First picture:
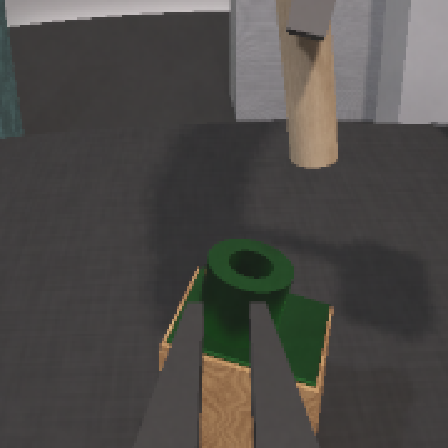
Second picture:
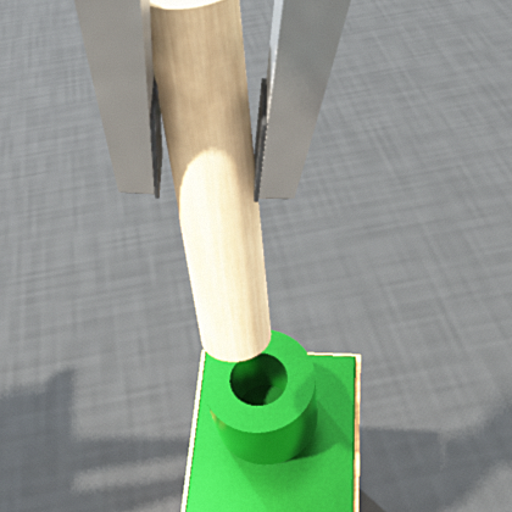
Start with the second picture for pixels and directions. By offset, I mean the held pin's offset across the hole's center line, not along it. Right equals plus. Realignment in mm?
2.5 mm

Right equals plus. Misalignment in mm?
-2.5 mm

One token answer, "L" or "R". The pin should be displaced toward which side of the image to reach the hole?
R

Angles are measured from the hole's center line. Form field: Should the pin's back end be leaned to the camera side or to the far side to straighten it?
The back end should be leaned 17° to the camera side.

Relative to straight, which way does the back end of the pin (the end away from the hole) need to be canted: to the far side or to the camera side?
Camera side

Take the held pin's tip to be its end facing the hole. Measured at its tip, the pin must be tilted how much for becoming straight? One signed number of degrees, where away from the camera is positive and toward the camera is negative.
+17°

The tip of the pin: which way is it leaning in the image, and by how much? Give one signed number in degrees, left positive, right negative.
4°

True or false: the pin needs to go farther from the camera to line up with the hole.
True

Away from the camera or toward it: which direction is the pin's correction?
Away from the camera.
